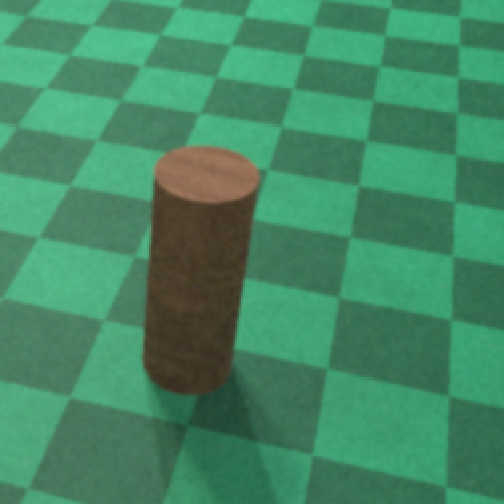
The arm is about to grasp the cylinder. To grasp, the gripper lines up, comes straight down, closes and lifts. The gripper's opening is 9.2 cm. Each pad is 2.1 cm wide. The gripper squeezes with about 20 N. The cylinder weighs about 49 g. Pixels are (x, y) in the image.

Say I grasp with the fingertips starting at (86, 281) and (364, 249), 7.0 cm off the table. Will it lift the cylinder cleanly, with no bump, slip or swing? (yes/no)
no
